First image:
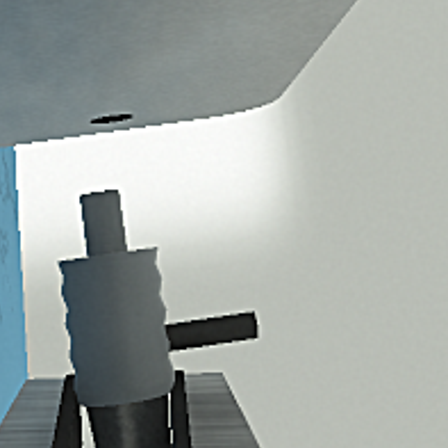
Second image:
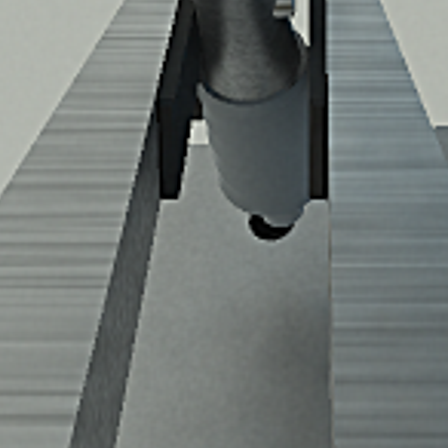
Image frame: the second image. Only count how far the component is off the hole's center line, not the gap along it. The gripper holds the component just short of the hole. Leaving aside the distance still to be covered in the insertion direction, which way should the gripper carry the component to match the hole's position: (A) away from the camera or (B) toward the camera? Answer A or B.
A
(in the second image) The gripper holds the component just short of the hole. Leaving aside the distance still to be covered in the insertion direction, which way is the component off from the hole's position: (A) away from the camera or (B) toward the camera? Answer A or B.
B
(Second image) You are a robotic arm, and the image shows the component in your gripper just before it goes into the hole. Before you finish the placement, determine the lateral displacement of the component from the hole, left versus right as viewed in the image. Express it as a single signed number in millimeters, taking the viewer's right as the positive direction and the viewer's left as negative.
+1 mm
